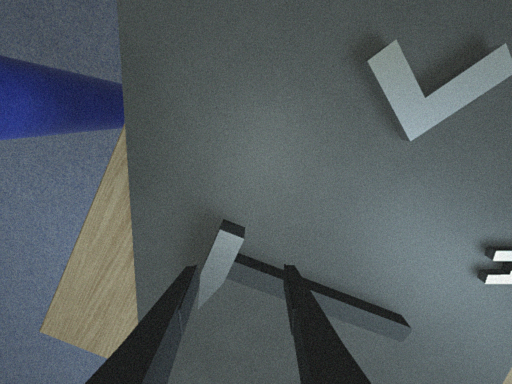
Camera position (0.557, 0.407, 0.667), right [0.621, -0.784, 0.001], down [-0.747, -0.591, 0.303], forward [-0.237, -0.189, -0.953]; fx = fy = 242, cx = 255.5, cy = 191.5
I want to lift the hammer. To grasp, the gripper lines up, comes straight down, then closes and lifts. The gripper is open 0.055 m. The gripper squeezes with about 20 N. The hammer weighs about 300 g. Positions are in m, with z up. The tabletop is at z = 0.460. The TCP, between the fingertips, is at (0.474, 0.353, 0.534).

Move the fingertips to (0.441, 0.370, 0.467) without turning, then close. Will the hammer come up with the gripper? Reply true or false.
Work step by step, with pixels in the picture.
Open fingertips: (180, 243) and (239, 243)
Their height above the table: 0.007 m
Way in: a finger hits the hammer at (238, 251).
Answer: false
